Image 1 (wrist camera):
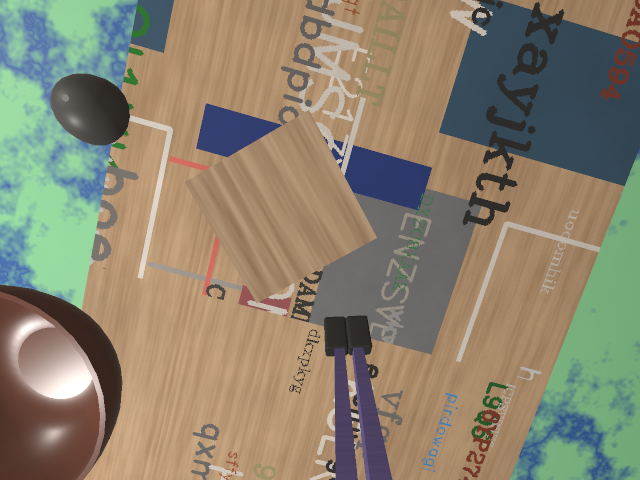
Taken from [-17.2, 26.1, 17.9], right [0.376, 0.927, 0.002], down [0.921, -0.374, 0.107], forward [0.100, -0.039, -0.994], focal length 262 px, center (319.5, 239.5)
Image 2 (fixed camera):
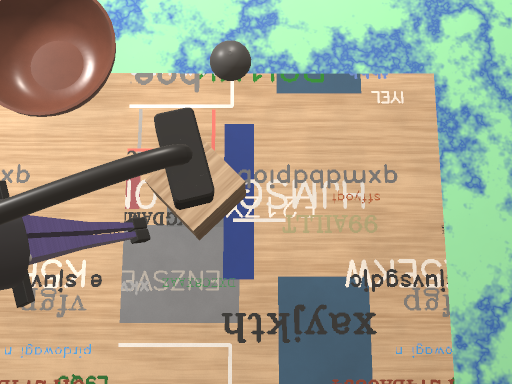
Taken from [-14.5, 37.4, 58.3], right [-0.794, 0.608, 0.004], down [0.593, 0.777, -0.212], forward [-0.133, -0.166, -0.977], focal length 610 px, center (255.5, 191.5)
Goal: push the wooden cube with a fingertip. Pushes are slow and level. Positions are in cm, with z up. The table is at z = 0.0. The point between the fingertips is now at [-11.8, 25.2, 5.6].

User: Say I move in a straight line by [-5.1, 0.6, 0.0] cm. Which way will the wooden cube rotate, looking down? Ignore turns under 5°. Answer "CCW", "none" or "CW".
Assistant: CCW

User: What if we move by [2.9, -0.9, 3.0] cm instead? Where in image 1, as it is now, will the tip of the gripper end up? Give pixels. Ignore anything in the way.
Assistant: [359, 427]

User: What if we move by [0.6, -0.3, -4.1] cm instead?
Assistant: [337, 303]

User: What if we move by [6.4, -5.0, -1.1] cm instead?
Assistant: [302, 445]

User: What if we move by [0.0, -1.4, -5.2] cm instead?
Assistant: [318, 296]

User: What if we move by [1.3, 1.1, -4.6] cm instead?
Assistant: [361, 303]

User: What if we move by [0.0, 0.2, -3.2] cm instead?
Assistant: [343, 297]

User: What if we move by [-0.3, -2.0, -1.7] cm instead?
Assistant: [306, 316]
